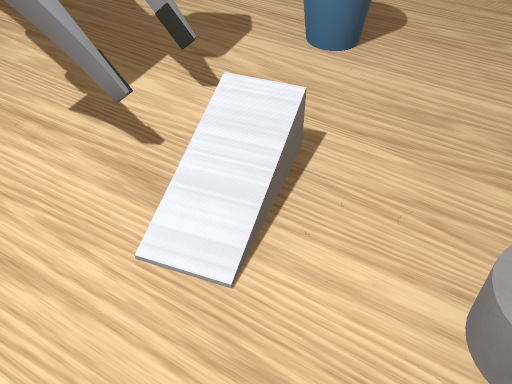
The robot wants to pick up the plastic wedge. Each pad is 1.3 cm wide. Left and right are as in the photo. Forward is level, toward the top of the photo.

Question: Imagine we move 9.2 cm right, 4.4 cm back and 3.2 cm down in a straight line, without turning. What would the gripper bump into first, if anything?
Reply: The plastic wedge
